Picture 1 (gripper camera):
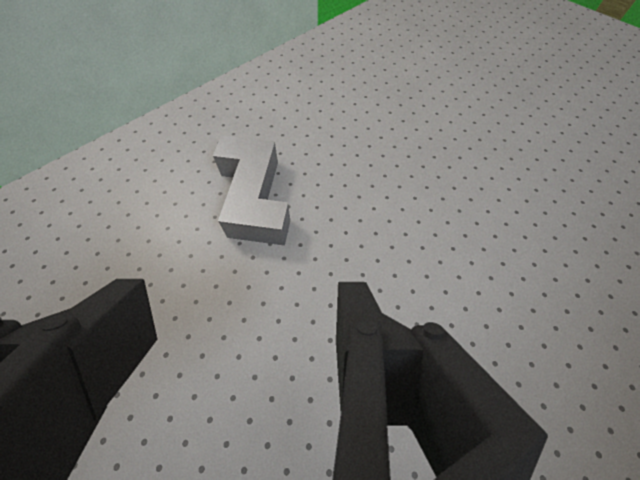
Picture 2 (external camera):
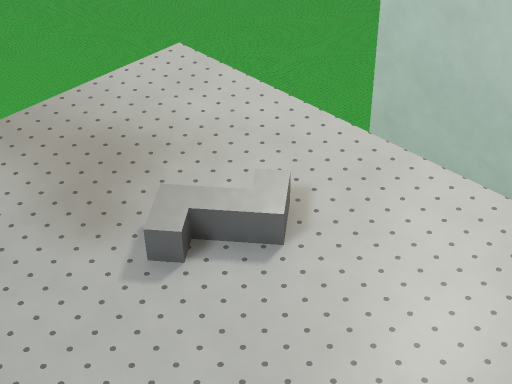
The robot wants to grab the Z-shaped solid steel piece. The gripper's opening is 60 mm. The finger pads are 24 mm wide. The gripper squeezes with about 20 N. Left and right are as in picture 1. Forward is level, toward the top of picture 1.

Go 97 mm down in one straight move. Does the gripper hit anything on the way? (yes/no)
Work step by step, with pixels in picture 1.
Path of the gripper's tip: [244, 312] to [277, 355]
Height above the table: 124 mm to 27 mm
Nothing is in the way.
Answer: no
